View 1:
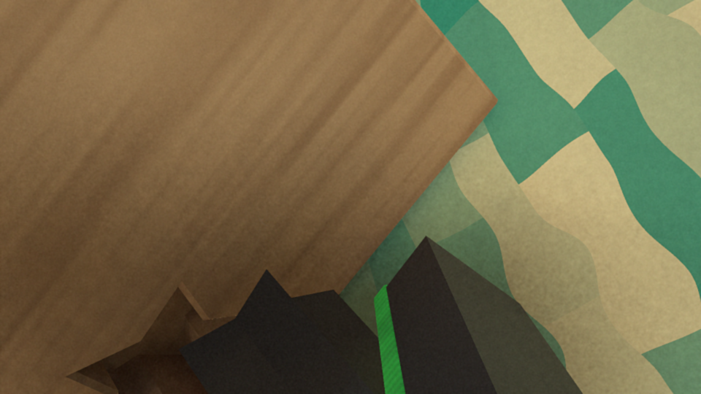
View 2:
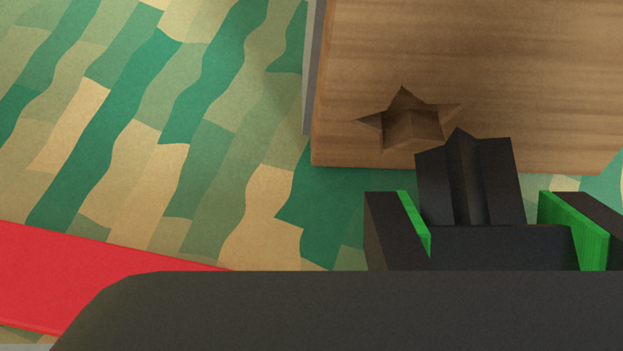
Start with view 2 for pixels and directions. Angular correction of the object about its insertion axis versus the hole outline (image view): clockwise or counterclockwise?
clockwise

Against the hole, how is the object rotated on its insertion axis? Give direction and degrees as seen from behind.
Anticlockwise 4.2°

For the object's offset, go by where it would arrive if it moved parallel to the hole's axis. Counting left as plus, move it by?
10.2 mm

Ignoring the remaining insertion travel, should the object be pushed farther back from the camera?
No.

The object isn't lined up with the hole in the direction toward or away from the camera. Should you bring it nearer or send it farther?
Nearer

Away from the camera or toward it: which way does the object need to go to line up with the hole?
toward
